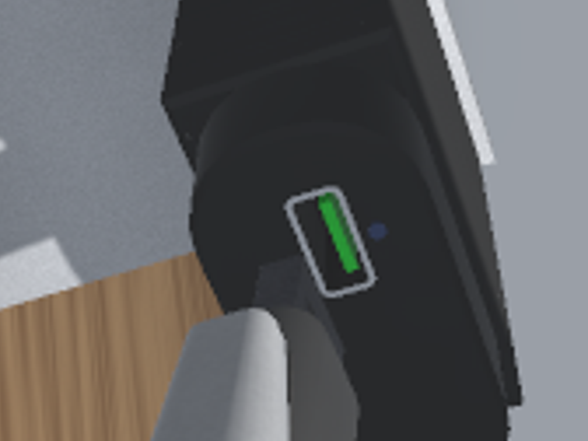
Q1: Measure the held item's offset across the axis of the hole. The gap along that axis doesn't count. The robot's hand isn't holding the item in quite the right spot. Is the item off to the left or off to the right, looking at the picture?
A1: It's off to the left.
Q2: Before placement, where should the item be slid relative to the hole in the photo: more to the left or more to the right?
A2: It should be slid more to the right.
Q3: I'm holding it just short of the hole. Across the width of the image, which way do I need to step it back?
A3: To the right.
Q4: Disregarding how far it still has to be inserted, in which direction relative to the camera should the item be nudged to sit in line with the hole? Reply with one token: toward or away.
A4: away
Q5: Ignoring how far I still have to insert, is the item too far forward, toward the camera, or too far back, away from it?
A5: It's too far forward.
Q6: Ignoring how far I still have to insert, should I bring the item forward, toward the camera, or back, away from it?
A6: I should bring it back.
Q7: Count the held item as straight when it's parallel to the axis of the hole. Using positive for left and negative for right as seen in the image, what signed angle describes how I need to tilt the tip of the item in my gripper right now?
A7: 4.4°
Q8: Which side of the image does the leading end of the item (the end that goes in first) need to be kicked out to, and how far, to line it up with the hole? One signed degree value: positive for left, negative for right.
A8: 4.4°
